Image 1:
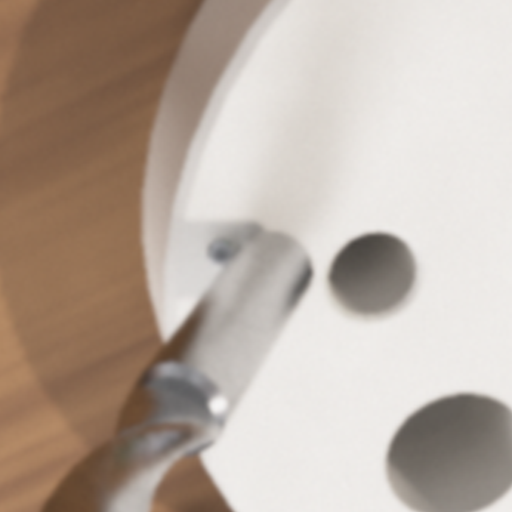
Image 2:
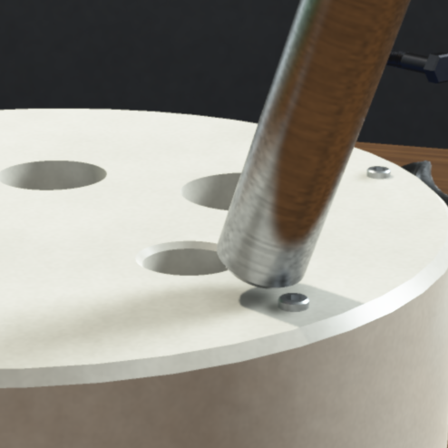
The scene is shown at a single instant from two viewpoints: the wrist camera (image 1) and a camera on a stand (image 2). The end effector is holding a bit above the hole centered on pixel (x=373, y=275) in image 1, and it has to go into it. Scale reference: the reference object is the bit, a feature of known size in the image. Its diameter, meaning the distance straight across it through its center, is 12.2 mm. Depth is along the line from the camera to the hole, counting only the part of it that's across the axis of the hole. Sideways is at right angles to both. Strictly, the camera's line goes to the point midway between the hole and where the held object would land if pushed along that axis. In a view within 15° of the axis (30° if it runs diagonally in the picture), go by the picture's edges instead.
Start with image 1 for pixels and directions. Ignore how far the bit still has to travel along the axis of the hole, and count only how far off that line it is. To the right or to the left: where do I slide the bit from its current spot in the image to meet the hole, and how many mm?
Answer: To the right, 12 mm

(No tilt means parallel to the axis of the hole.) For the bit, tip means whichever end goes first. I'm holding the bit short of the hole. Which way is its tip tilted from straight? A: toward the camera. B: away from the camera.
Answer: B

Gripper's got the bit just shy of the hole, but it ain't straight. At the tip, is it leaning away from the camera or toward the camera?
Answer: Away

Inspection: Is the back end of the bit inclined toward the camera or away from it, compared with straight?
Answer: The back end is inclined 12° toward the camera.

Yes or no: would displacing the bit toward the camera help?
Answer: No

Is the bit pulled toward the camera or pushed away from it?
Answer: pulled

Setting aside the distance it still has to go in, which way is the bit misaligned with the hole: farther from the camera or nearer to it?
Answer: Nearer

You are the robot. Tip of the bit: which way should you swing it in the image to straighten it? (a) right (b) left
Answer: b
